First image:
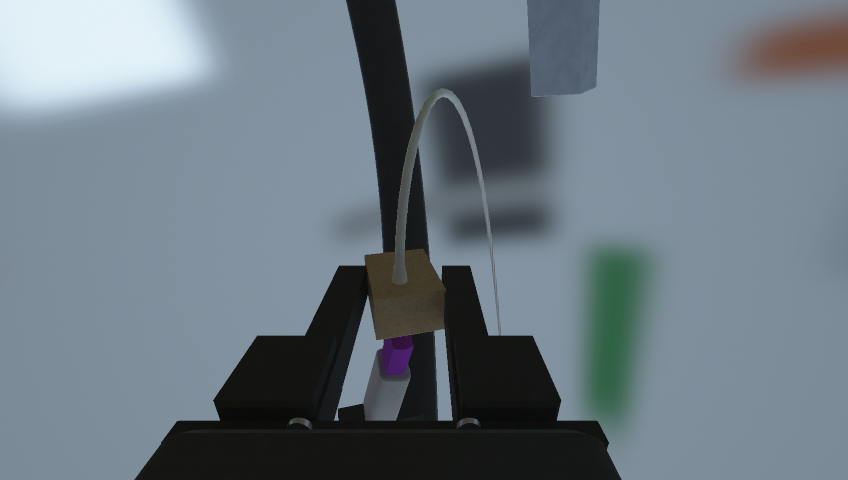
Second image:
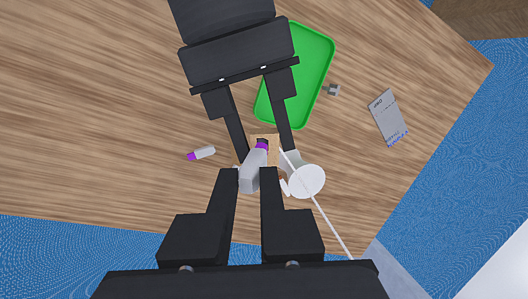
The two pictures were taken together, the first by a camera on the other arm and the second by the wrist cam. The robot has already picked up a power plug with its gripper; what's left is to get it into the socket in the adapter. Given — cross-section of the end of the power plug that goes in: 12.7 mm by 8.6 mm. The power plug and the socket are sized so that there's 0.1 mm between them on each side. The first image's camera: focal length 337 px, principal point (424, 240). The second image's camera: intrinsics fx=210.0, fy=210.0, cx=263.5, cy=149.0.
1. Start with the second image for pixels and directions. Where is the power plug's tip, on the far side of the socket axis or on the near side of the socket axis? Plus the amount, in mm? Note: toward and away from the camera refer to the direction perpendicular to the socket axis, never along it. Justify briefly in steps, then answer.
The second image: leading end at (262, 149), socket at (262, 145)
The first image: leading end at (401, 337), socket at (400, 321)
Let g be the gap along the axis, d the offset away from the second image's camera, and s the offset to the right in the second image
s ≈ 0.0 mm
In the second image it looks 2.9 mm out along the axis: 0.38 g + 0.92 d = 2.9
In the first image it looks 6.1 mm out along the axis: 0.78 g - 0.62 d - 0.08 s = 6.1
Solving: g = 7.8 mm, d = -0.1 mm
Answer: near side, 0.1 mm
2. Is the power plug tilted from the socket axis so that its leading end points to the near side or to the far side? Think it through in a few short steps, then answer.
Leading end at (262, 149)
50 mm back along its center line: (246, 184)
If it were straight, that would be at (264, 180)
The difference has a component of 4.1 px to the far side
At about 1.35 px/mm, that's 4.1 / 1.35 = 3.0 mm
Its back end leans asin(3.0 / 50) = 3° that way, so its leading end points to the near side
Answer: near side
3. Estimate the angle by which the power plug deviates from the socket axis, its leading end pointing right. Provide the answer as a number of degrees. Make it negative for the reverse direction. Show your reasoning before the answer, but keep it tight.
Leading end at (262, 149)
50 mm back along its center line: (246, 184)
If it were straight, that would be at (264, 180)
The difference has a component of 19.0 px left
At about 1.57 px/mm, that's 19.0 / 1.57 = 12.1 mm
Its back end leans asin(12.1 / 50) = 14° that way, so its leading end points right
Answer: 14
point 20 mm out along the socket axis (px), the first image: (402, 359)
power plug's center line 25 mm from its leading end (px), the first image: (388, 380)
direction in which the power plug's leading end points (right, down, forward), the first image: [0.25, -0.87, -0.42]
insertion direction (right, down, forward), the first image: [0.01, -0.91, -0.42]
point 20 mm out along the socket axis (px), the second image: (263, 155)
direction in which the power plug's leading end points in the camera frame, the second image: [0.21, -0.46, 0.87]
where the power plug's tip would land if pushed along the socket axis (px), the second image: (262, 145)
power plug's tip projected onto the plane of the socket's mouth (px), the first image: (400, 321)
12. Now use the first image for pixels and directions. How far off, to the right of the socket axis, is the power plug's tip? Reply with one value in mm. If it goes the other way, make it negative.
0.0
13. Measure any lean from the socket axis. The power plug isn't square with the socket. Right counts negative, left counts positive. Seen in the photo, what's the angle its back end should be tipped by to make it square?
-14°
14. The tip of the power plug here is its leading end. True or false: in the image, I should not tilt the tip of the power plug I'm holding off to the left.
False
